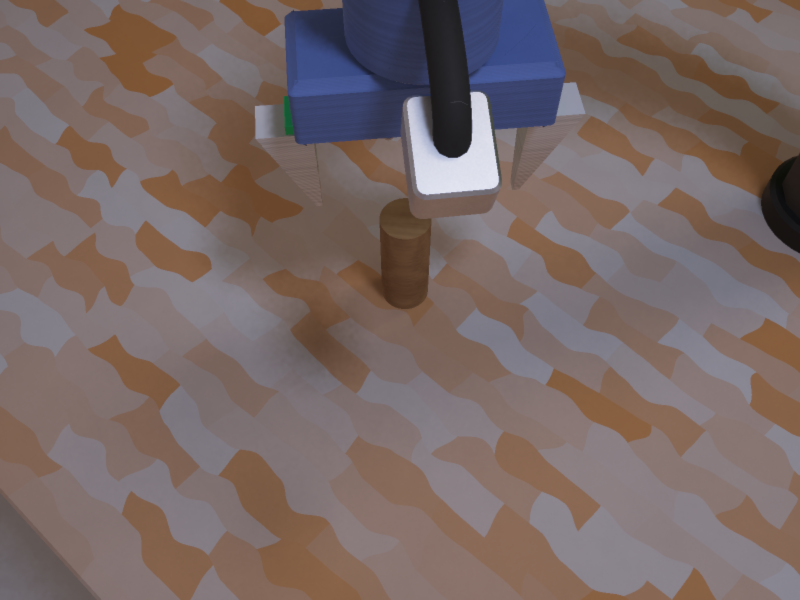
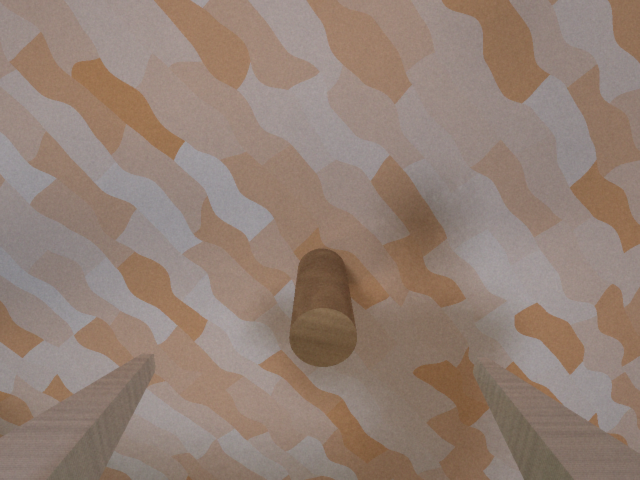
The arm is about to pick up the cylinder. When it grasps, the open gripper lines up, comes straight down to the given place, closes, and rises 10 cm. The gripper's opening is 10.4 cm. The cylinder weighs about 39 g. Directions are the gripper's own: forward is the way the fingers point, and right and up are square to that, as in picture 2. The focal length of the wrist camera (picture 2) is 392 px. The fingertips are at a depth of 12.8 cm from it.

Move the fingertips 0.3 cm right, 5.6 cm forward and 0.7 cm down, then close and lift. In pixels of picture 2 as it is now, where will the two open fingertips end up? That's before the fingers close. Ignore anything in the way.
(211, 300) and (433, 302)

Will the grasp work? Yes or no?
No
